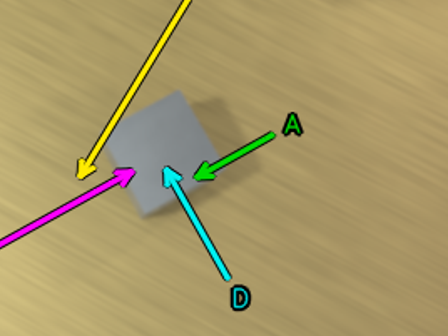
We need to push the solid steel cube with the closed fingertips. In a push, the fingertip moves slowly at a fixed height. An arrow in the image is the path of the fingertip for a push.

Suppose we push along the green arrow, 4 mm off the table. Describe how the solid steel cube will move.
It slides, and turns clockwise by about 25° (seen from above).
